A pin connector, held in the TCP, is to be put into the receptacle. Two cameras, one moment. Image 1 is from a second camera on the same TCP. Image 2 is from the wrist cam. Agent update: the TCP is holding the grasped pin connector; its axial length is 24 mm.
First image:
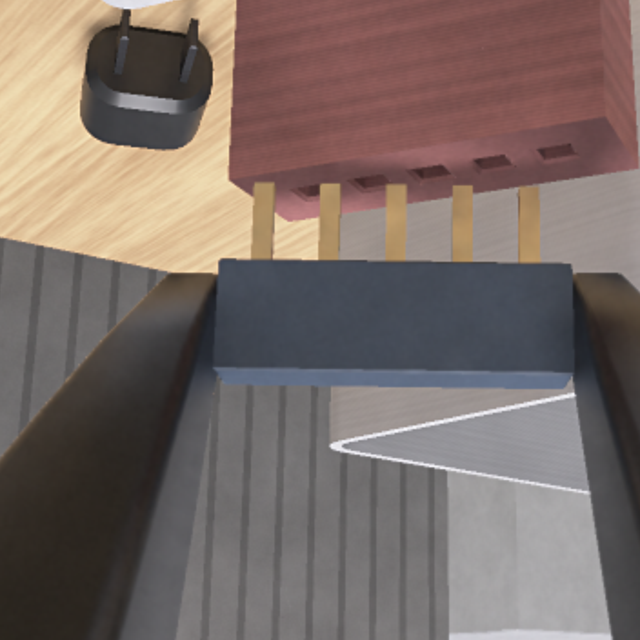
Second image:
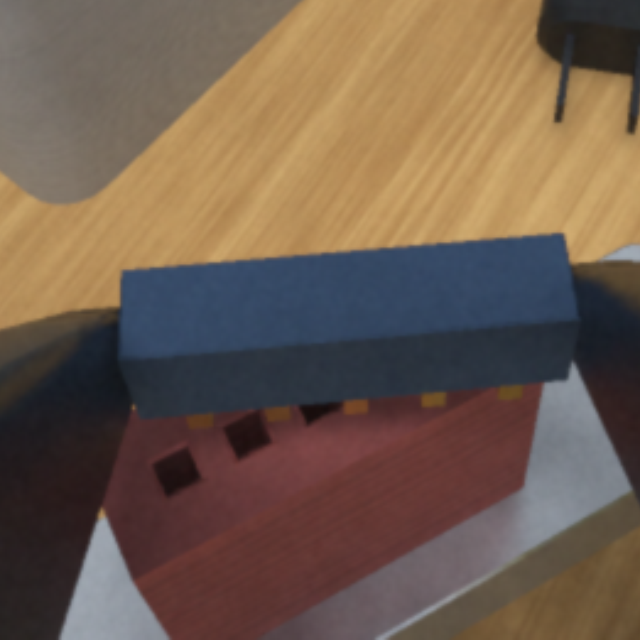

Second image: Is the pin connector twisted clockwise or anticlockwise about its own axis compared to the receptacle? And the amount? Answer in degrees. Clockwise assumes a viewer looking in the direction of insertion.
23 degrees clockwise

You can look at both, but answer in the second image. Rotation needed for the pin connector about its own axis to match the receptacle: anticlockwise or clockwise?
anticlockwise

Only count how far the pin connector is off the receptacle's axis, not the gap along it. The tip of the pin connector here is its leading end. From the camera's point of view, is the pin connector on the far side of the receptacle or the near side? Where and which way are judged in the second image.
The near side

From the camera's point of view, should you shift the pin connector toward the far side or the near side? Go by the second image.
The far side

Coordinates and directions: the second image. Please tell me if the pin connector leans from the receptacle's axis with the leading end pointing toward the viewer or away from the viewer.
toward

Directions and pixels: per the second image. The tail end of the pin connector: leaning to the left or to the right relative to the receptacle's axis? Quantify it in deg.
1 degree right
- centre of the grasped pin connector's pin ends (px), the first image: (396, 187)
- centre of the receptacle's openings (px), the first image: (431, 174)
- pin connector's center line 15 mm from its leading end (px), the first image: (394, 307)
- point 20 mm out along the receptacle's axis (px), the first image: (432, 330)
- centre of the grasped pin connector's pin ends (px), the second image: (355, 402)
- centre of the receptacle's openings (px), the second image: (315, 397)
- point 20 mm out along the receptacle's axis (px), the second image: (302, 317)
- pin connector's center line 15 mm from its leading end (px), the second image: (351, 337)
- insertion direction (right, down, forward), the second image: [0.01, 0.59, 0.81]
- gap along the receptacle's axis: 2.5 mm
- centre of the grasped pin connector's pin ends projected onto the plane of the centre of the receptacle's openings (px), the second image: (356, 411)
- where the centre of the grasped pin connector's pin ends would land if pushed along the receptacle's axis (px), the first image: (396, 168)
